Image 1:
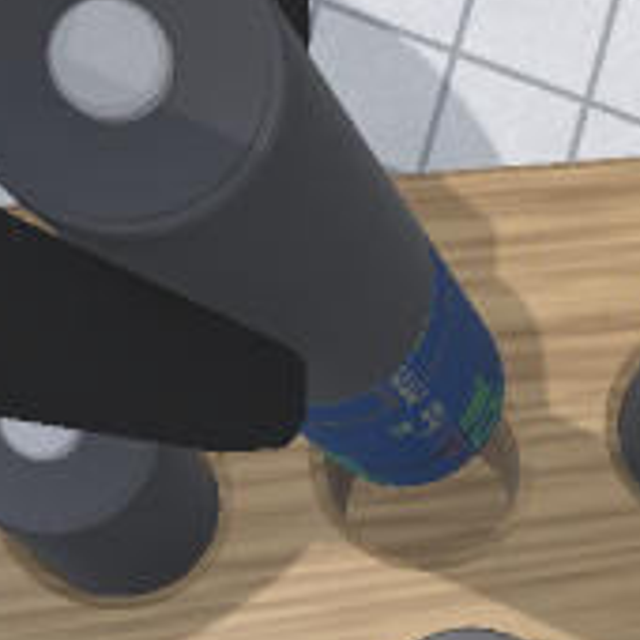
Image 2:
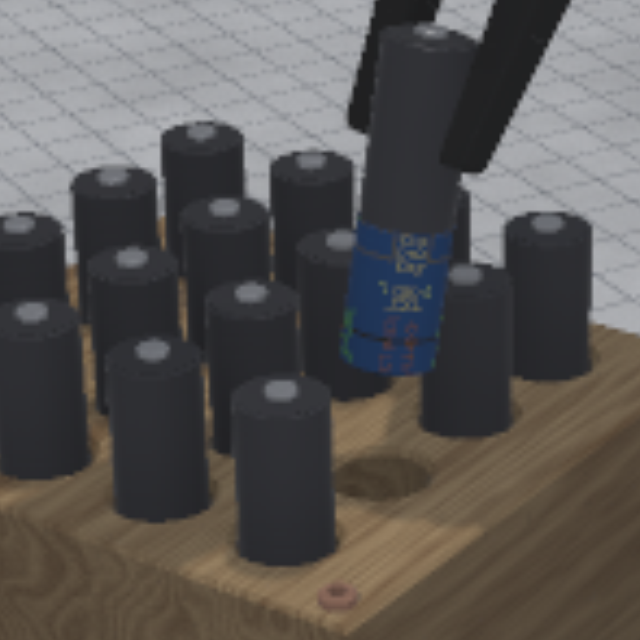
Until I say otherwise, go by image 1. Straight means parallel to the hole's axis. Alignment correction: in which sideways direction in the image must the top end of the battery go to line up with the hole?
Right
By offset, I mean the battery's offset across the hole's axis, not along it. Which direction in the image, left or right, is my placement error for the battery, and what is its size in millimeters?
Left, 1 mm
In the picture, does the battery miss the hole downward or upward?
It misses upward in the picture.
